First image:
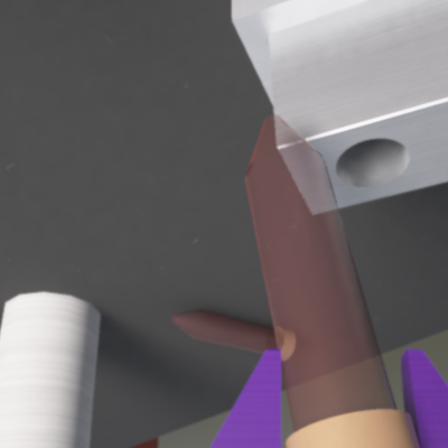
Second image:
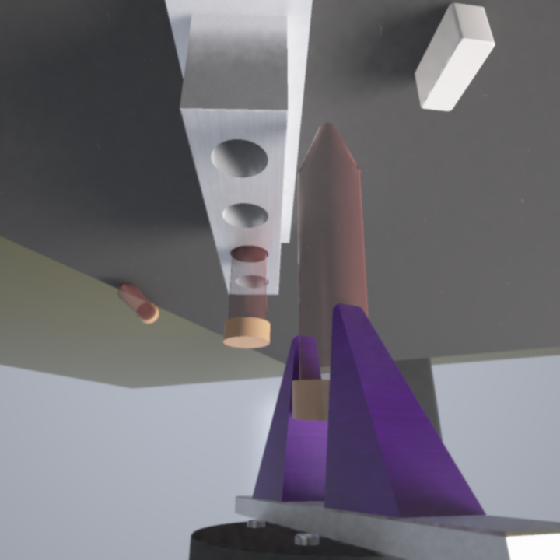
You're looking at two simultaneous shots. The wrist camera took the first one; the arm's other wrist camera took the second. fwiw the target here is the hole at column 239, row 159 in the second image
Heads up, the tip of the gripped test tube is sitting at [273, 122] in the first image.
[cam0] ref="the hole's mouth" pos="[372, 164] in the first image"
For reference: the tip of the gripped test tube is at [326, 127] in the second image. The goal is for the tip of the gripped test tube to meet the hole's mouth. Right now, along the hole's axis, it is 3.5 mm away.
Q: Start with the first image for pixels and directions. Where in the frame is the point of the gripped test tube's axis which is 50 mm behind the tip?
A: [310, 276]

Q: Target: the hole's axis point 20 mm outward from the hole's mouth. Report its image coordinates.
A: [381, 216]

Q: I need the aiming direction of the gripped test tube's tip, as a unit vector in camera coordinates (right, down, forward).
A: [-0.17, -0.86, 0.49]

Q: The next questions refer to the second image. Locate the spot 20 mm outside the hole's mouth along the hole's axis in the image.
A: [237, 201]

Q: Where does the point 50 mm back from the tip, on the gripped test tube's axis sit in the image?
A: [331, 262]

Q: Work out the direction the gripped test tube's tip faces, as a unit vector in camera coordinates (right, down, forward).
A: [0.00, -0.96, 0.27]

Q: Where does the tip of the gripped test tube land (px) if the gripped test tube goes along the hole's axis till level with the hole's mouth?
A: [326, 120]

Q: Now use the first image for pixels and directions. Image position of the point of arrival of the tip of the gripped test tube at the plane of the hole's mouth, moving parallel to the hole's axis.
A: [272, 112]

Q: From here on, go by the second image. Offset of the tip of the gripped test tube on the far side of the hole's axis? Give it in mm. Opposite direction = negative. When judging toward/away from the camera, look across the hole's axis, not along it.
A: -20.7

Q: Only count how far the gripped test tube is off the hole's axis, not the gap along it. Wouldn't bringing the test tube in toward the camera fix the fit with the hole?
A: No

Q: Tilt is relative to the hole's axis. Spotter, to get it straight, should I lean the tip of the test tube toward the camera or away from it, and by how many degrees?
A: Away from the camera, 7°

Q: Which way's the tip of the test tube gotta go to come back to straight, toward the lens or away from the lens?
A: Away

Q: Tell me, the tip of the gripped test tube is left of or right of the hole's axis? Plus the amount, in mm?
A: right, 32.8 mm

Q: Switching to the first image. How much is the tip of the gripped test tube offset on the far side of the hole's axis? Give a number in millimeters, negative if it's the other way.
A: -27.9

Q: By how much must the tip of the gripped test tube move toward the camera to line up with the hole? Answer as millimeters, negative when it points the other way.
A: -27.9
